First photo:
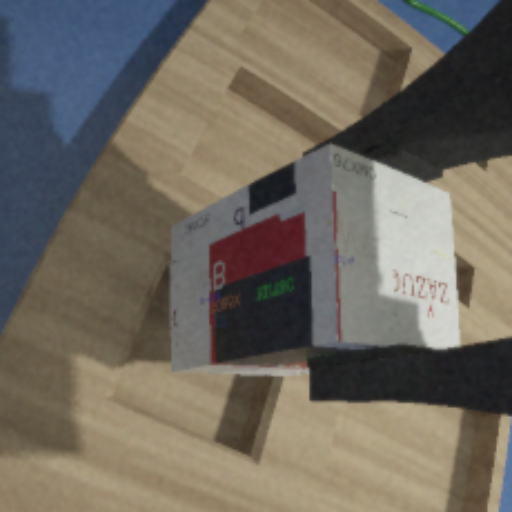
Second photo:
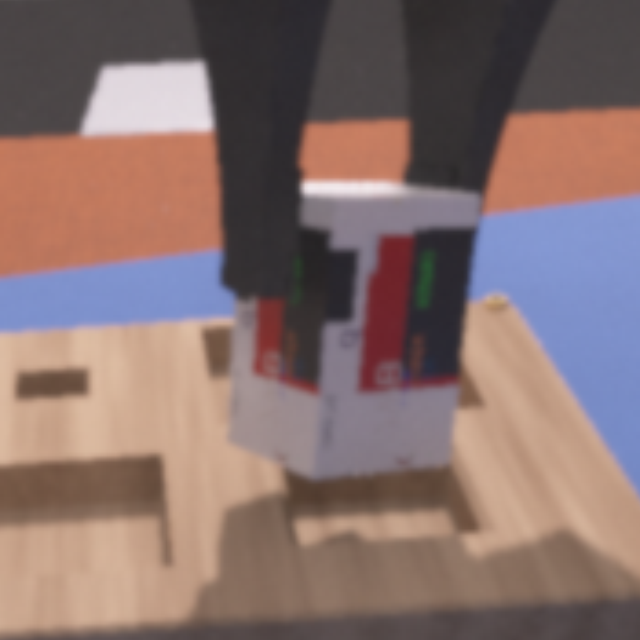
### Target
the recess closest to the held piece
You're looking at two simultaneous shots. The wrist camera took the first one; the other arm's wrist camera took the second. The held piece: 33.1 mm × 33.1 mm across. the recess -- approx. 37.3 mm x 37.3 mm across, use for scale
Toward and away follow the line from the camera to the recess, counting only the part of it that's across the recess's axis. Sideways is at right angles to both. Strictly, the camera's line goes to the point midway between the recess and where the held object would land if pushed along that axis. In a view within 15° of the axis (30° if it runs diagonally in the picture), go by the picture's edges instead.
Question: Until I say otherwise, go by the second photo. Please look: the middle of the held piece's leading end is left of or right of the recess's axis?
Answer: Left

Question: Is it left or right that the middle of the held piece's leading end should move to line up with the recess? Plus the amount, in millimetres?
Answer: Right, 9.0 mm

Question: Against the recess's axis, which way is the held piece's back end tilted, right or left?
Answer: Right

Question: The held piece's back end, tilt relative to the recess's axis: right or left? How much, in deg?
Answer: Right, 3 deg

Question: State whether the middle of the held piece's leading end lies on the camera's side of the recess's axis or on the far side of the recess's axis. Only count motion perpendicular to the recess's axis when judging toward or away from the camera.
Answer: Camera's side

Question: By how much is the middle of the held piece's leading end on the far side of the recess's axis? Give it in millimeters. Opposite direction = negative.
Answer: -4.0

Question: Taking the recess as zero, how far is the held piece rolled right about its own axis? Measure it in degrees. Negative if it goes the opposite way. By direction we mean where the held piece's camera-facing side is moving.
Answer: 26

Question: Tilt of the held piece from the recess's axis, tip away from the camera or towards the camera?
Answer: Towards

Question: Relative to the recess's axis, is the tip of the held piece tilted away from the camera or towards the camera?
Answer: Towards
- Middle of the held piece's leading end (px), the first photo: [232, 304]
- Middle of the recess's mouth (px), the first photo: [210, 356]
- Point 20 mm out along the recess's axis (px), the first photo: [247, 330]
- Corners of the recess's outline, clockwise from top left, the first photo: [169, 261], [291, 327], [253, 455], [114, 393]
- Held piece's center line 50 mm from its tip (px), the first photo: [396, 257]
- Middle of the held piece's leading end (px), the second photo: [336, 453]
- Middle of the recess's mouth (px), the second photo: [378, 492]
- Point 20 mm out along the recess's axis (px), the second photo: [382, 403]
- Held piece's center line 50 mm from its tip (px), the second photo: [357, 195]
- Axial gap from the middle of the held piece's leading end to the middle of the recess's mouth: 10.9 mm
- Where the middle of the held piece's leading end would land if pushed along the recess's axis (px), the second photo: [335, 500]
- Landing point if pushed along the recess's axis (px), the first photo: [213, 319]
